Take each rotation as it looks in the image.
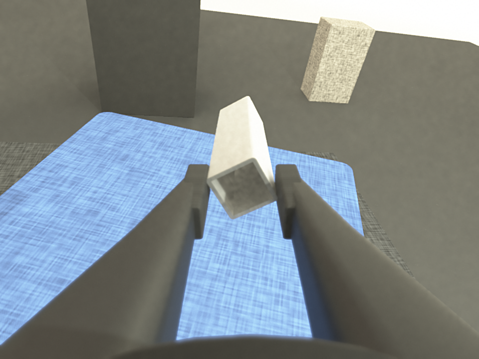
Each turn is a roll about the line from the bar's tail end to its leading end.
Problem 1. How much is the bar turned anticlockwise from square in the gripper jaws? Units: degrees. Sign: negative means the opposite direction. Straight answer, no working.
28
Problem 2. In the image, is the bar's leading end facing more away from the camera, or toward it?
Away
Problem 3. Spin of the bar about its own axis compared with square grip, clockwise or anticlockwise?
Anticlockwise
